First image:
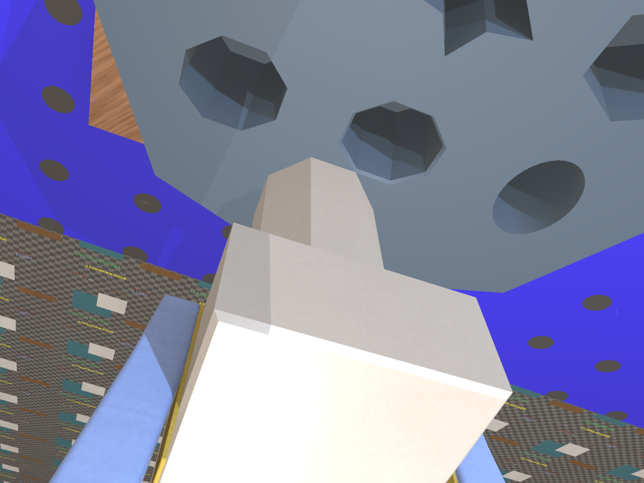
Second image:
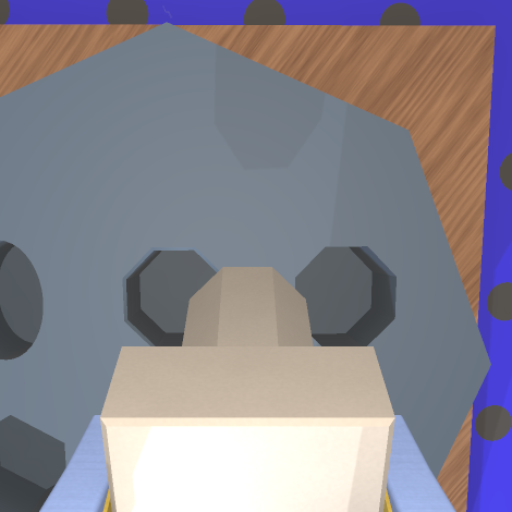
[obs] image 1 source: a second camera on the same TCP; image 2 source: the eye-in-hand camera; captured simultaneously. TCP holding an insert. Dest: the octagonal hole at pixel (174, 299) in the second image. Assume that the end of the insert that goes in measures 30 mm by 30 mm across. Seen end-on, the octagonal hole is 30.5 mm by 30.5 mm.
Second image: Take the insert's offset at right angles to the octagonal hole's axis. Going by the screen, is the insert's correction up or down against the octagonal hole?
The correction is up on the screen.

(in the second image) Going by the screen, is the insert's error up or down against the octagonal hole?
The error is down on the screen.

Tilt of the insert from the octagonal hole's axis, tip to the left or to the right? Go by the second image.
Right

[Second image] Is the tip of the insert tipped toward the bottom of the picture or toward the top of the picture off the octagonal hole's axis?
Up

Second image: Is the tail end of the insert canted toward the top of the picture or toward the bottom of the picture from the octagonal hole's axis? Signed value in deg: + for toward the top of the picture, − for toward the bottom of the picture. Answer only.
-20
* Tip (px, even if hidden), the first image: (313, 210)
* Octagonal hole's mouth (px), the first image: (391, 145)
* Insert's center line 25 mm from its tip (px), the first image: (313, 260)
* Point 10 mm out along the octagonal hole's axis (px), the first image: (389, 166)
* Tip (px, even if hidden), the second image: (247, 319)
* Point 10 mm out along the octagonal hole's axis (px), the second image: (172, 302)
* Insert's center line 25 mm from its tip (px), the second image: (247, 366)
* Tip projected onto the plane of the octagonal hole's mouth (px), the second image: (243, 306)
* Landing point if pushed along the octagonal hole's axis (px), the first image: (332, 117)
